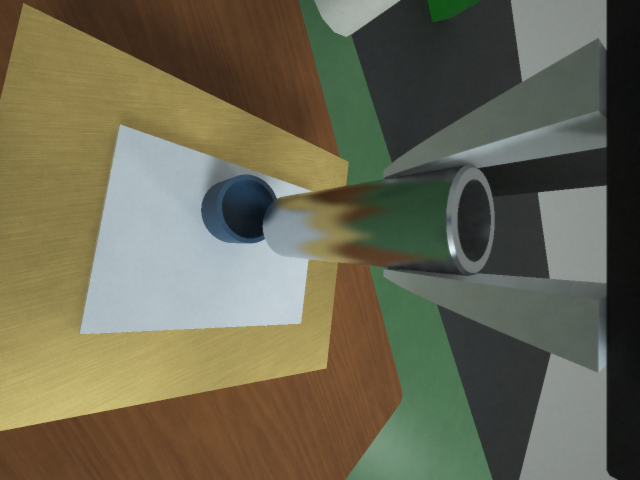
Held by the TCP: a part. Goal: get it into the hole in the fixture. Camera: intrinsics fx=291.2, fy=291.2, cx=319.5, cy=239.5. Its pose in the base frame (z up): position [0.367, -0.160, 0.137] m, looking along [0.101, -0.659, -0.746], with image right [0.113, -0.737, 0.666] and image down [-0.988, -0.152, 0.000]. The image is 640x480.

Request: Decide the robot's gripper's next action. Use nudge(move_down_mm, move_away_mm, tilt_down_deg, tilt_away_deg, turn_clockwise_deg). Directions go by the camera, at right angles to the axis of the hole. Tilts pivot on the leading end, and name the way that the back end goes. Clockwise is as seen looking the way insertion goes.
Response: nudge(-10.8, -9.4, -1, 1, 0)
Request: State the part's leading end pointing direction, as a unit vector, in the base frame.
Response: [0.02, -0.01, -1.00]
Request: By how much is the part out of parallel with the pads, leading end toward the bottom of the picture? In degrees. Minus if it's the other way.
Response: -1
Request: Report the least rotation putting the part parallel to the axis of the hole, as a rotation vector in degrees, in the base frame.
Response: [1, 1, 0]
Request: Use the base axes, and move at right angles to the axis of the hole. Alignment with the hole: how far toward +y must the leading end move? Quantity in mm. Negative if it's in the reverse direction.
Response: 12
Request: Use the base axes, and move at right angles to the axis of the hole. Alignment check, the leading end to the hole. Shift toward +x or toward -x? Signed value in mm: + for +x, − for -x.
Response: 8
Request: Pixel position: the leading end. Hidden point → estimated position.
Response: [289, 226]
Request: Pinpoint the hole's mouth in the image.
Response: [250, 209]
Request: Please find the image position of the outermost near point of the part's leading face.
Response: [263, 230]
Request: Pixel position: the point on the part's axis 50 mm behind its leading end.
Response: [369, 224]
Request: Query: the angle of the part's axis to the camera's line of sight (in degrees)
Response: 35°
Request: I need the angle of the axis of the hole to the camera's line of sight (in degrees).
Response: 29°
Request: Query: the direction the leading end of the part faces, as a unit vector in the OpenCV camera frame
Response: [-0.66, -0.02, 0.75]
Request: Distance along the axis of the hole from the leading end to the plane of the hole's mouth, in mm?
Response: 19 mm
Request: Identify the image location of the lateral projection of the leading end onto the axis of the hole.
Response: [270, 205]
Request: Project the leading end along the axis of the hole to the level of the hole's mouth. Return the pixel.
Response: [268, 227]
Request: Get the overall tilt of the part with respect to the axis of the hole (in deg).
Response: 1°
